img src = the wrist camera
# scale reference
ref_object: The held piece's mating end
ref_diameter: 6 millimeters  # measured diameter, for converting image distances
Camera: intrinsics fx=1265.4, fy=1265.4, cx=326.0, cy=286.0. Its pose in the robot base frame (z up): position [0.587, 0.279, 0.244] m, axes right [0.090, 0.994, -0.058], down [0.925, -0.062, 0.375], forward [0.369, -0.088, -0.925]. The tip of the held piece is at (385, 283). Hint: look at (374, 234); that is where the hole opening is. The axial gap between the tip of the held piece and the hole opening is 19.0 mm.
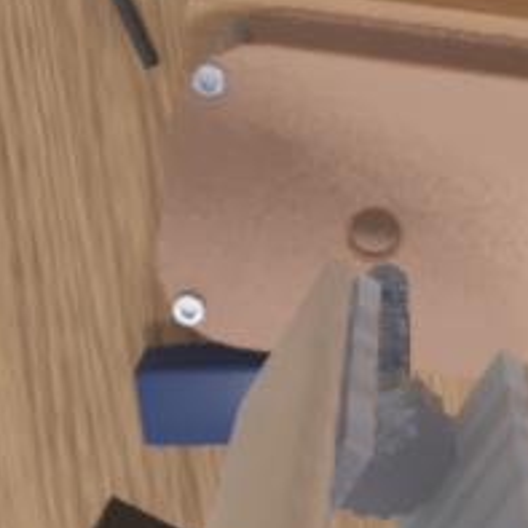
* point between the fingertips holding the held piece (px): (389, 395)
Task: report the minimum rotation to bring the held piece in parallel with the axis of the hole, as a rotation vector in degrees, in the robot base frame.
[0, 0, 0]
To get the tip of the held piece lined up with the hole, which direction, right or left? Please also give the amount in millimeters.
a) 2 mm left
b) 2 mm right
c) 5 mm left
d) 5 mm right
a
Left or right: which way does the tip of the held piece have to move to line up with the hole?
left
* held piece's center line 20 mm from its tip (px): (383, 350)
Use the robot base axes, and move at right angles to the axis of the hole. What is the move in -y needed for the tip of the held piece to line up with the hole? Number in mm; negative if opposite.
2
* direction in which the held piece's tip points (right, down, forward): [0.06, -0.38, 0.92]
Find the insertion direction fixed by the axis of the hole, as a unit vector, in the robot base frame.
[0.00, 0.00, -1.00]
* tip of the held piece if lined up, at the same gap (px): (371, 285)
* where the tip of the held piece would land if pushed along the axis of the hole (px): (387, 233)
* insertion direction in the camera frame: [0.06, -0.38, 0.93]
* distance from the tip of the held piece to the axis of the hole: 2 mm
